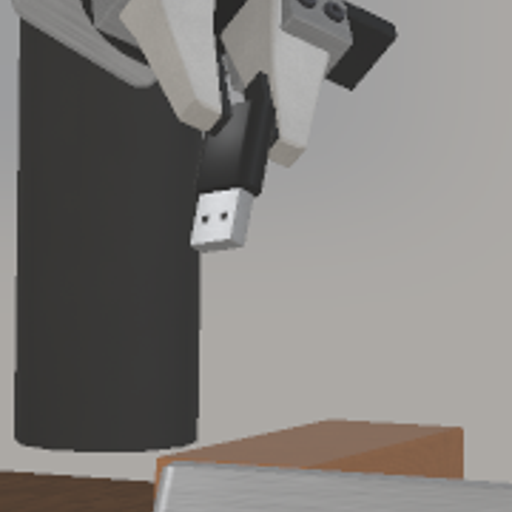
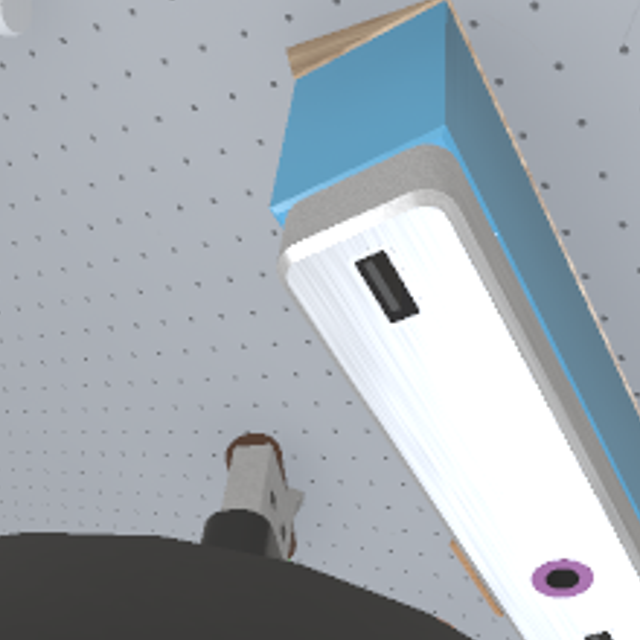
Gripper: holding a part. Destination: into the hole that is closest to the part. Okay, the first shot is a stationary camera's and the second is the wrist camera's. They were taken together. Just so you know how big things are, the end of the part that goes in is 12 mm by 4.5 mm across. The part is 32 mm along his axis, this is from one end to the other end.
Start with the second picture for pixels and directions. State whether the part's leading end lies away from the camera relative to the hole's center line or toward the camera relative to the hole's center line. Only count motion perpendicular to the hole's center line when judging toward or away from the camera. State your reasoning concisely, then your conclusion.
The second picture: tip at (265, 482), hole at (387, 287)
The first picture: tip at (216, 246), hole at (237, 482)
Let g be the gap along the axis, d the offset away from the second picture's camera, and s the offset to the right in the second picture
s ≈ -13.1 mm
In the second picture it looks 22.6 mm out along the axis: 0.58 g + 0.81 d + 0.06 s = 22.6
In the first picture it looks 47.4 mm out along the axis: 0.97 g + 0.21 d - 0.12 s = 47.4
Solving: g = 48.5 mm, d = -5.9 mm
Final answer: Toward
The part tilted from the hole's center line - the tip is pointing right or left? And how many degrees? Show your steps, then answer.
Tip at (265, 482)
10 mm back along its center line: (253, 545)
If it were straight, that would be at (254, 546)
The difference has a component of 1.0 px left
At about 9.1 px/mm, that's 1.0 / 9.1 = 0.1 mm
Its tail end leans asin(0.1 / 10) = 1° that way, so its tip points right
Final answer: Right, 1°
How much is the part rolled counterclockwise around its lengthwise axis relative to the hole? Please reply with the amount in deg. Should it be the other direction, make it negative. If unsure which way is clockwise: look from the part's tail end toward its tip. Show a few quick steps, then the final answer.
Across its tip, its midline runs from (246, 483) to (283, 480)
Matched to the hole, that would run from (248, 487) to (281, 476)
So it's rolled about 18° clockwise
Final answer: -18
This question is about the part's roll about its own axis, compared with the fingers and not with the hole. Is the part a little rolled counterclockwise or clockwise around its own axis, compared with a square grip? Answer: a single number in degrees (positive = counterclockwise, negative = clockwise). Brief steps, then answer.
Across its tip, its midline runs from (246, 483) to (283, 480)
Square in the fingers, that would run from (245, 479) to (284, 484)
So it's rolled about 16° counterclockwise
Final answer: 16
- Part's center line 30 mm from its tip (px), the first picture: (241, 118)
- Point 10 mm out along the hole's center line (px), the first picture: (247, 435)
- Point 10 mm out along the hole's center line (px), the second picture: (385, 328)
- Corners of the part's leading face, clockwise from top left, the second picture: (233, 445), (272, 442), (294, 516), (258, 519)
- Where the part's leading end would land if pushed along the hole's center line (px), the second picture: (302, 246)
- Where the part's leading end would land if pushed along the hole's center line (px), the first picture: (169, 467)
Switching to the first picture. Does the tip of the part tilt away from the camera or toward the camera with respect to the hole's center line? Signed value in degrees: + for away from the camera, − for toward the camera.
-1
